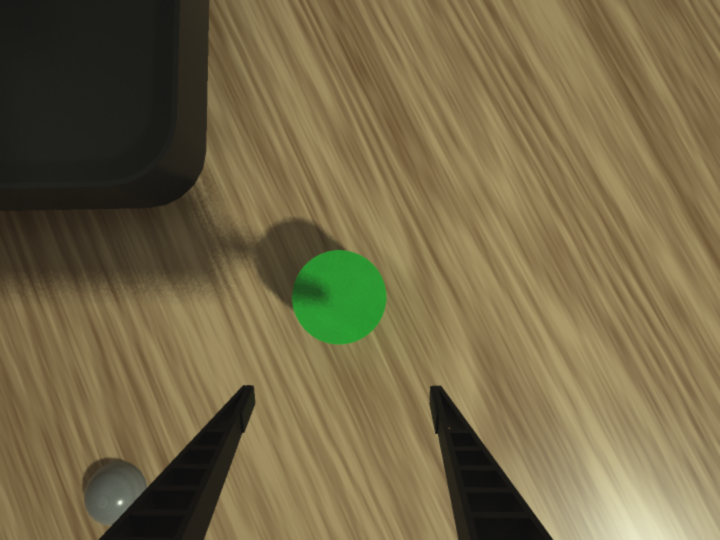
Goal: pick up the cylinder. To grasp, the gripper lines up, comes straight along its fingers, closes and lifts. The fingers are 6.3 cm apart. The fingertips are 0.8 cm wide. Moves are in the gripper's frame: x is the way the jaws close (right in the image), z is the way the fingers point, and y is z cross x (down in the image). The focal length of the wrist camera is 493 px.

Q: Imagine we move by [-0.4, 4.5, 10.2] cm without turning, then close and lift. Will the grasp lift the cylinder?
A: No
